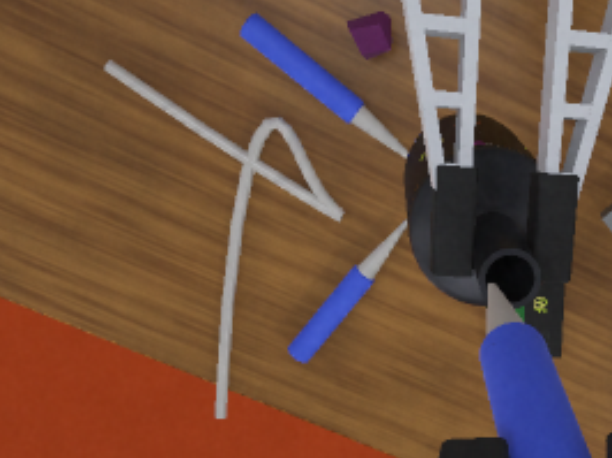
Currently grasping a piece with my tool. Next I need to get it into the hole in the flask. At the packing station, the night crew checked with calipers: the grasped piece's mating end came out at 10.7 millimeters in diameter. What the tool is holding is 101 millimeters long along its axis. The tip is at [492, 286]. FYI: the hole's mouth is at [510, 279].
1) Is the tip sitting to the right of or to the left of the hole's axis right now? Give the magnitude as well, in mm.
4.6 mm left
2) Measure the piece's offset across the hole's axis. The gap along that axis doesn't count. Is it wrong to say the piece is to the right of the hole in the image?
Yes
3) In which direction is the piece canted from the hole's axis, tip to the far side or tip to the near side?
near side
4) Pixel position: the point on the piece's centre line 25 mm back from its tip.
[505, 328]
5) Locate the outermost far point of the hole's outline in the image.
[518, 301]
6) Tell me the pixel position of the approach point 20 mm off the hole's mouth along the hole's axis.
[521, 305]
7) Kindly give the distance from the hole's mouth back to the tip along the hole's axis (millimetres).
2.5
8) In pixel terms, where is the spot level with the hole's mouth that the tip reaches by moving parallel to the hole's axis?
[491, 283]
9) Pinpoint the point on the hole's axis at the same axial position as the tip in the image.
[511, 282]
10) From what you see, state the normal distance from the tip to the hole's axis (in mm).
4.6
